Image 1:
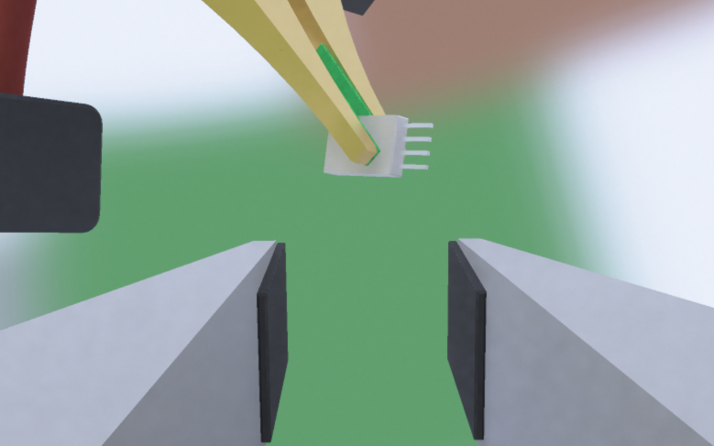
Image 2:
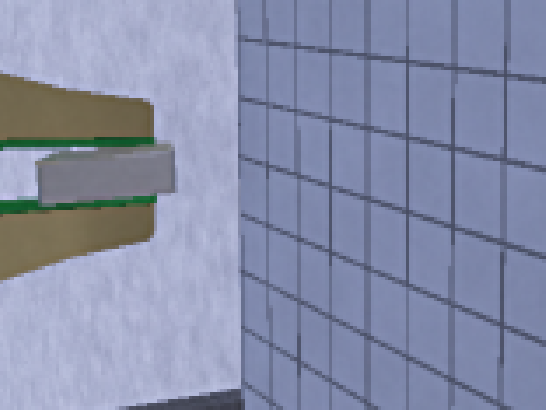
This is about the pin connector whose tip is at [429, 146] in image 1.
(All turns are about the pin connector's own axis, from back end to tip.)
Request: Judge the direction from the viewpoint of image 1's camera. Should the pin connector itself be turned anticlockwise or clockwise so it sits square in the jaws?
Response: anticlockwise

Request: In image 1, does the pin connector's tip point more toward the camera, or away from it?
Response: toward
